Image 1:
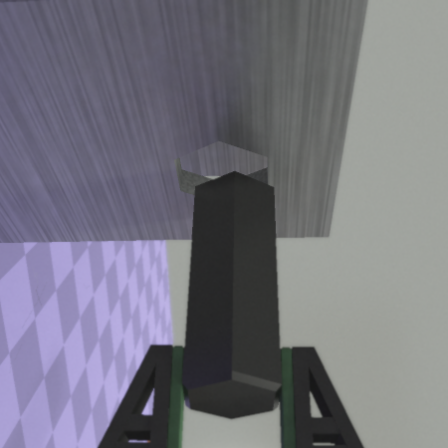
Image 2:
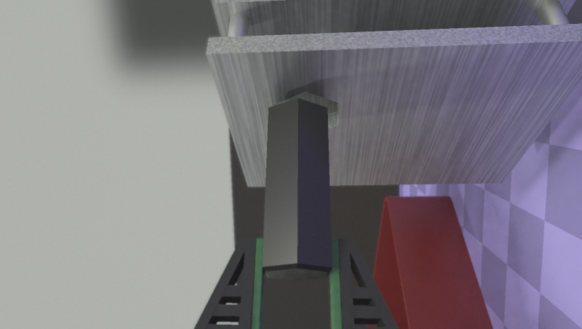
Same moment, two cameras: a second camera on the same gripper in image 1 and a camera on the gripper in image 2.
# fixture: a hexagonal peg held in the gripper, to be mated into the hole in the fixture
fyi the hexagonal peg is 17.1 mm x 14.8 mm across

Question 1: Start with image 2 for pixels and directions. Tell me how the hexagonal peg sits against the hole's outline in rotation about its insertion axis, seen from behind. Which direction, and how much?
Clockwise, 3 degrees
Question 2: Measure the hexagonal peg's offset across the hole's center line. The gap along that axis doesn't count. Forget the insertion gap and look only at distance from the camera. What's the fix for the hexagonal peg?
Move it away from the camera.
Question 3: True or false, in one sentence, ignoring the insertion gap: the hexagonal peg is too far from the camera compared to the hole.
False, it is not too far from the camera.
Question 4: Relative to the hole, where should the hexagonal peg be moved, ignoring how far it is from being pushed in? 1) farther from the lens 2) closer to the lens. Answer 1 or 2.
1
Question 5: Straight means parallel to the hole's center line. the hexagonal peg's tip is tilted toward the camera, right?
yes
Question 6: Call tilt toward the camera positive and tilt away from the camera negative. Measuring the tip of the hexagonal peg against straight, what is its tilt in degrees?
+7°
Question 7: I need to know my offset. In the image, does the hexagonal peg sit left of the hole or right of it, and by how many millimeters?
Left of it, 2 mm
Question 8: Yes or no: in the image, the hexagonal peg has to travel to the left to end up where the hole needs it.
No
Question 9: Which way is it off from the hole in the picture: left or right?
Left
